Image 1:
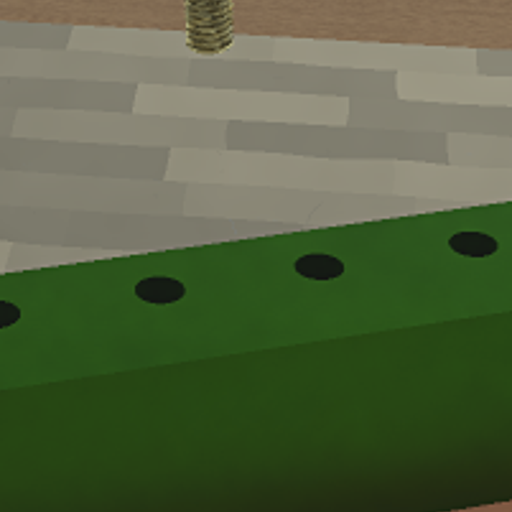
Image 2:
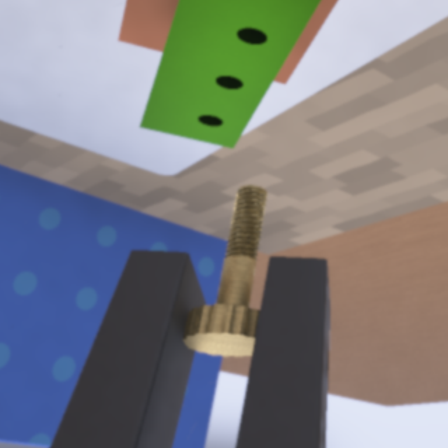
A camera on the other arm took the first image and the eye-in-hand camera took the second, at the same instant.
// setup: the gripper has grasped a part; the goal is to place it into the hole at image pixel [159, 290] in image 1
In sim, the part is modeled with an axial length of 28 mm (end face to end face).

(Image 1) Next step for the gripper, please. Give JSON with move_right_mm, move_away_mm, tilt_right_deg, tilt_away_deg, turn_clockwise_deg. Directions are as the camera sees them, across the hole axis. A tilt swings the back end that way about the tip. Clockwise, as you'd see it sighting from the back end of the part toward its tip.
{"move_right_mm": -5.3, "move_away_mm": -10.1, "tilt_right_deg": 4, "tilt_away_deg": 1, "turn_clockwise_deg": 0}
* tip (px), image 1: (209, 44)
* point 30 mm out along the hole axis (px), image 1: (165, 75)
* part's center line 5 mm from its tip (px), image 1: (208, 6)
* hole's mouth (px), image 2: (252, 36)
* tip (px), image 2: (252, 191)
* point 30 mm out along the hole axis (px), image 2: (220, 171)
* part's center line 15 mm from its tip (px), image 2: (239, 269)
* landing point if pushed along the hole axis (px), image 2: (277, 64)
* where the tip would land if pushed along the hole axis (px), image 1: (201, 249)
